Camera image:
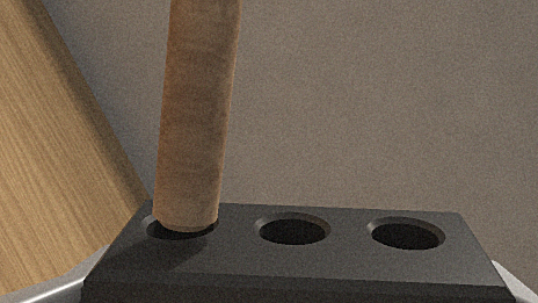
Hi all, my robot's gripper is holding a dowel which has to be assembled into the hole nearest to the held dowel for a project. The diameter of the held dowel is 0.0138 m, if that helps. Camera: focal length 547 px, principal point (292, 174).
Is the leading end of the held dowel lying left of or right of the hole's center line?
right
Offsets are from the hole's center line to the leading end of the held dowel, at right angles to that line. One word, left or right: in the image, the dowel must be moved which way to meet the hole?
left
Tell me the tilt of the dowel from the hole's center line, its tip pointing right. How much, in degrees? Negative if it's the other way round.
-7.4
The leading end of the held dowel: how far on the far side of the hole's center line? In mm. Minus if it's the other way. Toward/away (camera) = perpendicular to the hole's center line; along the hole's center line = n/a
-8.2
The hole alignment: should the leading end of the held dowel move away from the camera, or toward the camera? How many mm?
away, 8.2 mm
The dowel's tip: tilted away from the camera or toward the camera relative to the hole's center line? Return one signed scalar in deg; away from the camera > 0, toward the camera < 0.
-3.6
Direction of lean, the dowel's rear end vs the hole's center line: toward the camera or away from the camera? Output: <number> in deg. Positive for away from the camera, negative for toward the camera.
+3.6
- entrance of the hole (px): (180, 222)
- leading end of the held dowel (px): (184, 223)
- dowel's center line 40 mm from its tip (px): (203, 34)
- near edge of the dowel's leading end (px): (184, 232)
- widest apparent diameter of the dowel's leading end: 46 px
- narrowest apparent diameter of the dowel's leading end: 16 px
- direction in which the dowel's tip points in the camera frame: [-0.15, 0.96, 0.24]
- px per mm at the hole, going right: 4.4
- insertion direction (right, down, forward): [-0.03, 0.94, 0.33]
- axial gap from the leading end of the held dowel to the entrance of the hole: 3.4 mm
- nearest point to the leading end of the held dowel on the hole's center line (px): (179, 209)
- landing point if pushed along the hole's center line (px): (184, 238)
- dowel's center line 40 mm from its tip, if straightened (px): (177, 33)
